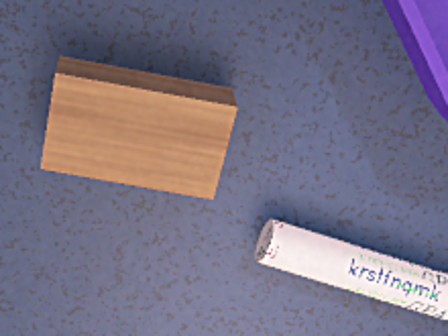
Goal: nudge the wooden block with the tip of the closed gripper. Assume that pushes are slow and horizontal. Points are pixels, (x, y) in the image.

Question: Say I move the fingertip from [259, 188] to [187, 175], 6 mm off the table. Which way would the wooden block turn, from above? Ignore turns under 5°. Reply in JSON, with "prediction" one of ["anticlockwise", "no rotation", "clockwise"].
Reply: {"prediction": "clockwise"}

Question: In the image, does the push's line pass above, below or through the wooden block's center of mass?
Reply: Below it
